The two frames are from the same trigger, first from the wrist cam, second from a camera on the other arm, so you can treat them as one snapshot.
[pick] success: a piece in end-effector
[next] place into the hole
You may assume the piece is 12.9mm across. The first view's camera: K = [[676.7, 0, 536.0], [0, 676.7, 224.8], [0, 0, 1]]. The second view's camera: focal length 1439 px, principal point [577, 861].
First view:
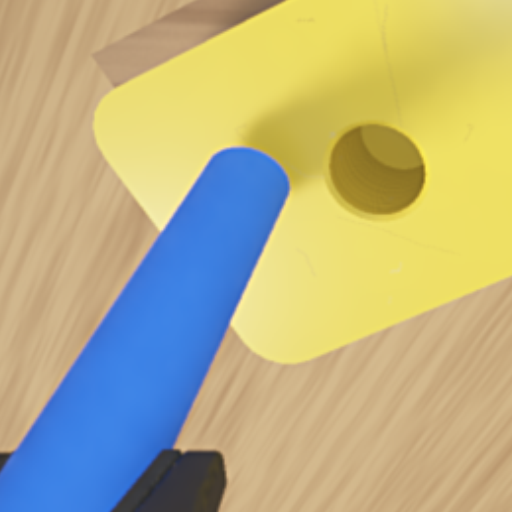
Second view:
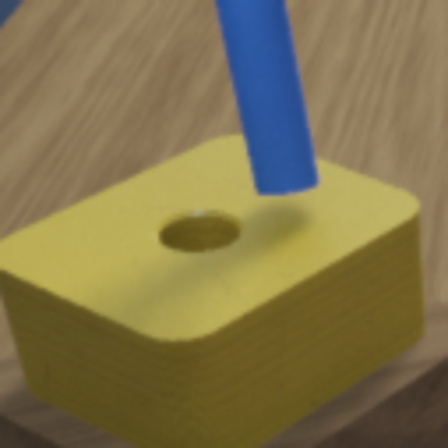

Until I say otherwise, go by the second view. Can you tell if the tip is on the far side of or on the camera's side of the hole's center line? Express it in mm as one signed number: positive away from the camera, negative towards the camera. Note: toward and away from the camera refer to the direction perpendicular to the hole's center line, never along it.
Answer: 6

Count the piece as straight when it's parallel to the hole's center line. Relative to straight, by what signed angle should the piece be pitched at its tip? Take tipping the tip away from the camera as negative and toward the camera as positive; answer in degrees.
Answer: -13°

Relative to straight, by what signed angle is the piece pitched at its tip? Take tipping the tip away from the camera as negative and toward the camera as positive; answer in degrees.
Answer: +13°

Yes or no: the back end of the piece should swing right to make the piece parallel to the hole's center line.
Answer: yes

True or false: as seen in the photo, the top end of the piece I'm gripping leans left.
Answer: True

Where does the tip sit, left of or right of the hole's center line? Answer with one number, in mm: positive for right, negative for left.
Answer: 19
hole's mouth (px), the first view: [376, 172]
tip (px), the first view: [248, 181]
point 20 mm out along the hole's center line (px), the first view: [348, 220]
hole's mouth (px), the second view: [198, 230]
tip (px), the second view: [287, 187]
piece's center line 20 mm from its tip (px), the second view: [265, 75]
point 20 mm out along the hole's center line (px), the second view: [180, 124]
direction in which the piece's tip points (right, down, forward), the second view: [0.10, 0.79, 0.60]
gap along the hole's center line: 5 mm
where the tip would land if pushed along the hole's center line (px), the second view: [290, 210]
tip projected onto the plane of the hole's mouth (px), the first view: [258, 172]

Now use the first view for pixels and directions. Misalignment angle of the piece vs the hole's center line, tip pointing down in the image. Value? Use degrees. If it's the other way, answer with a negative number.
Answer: -14

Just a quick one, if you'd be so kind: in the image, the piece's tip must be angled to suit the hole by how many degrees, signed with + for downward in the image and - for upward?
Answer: +14°
